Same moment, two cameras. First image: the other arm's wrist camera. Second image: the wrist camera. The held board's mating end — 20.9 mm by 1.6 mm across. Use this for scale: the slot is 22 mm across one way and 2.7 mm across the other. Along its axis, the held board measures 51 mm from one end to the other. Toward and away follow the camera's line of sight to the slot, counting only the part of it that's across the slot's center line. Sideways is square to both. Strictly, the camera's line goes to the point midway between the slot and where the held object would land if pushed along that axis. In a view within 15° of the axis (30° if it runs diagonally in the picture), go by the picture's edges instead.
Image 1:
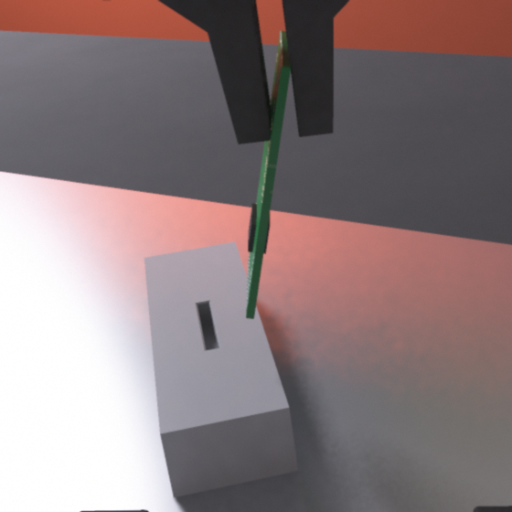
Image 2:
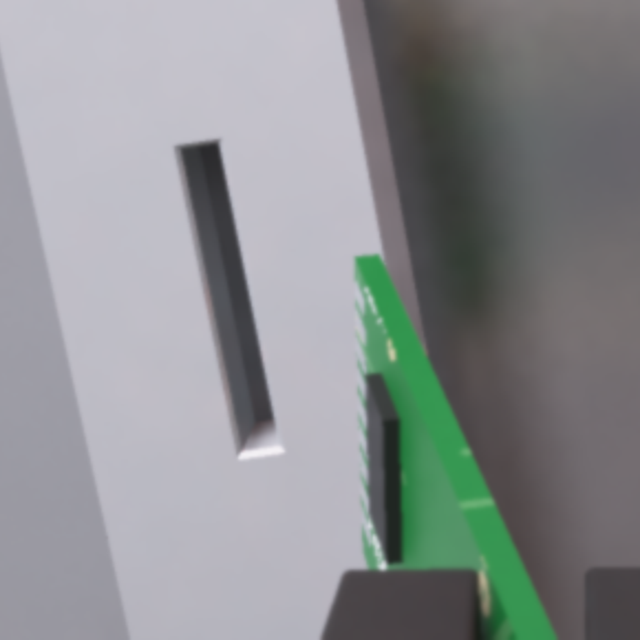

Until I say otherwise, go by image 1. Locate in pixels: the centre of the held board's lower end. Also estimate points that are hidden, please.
(250, 291)

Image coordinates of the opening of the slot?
(207, 324)

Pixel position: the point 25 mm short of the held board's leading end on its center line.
(266, 178)

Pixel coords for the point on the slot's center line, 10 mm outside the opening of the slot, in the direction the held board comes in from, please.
(199, 281)

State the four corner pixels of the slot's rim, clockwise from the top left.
(196, 303), (208, 301), (219, 347), (205, 349)

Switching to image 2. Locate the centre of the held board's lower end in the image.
(370, 404)

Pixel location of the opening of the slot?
(230, 301)

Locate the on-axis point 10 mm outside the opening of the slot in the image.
(202, 349)

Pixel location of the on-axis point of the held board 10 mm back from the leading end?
(397, 477)

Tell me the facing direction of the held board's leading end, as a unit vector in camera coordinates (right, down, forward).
[-0.27, -0.29, 0.92]

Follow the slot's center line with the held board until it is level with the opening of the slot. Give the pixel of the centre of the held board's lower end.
(382, 360)

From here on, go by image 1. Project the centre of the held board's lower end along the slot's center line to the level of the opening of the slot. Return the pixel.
(256, 328)

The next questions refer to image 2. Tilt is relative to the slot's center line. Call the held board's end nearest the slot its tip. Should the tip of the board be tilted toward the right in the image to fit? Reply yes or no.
yes

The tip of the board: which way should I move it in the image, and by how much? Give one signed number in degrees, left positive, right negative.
-16°

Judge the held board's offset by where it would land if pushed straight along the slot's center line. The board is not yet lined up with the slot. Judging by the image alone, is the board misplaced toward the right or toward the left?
Toward the right

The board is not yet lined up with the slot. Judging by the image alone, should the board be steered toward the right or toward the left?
Toward the left

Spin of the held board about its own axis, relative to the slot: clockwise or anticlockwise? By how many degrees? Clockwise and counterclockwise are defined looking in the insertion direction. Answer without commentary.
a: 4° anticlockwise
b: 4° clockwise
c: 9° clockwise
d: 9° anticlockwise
c

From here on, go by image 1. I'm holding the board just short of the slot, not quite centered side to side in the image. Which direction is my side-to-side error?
Rightward.

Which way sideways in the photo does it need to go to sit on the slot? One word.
left
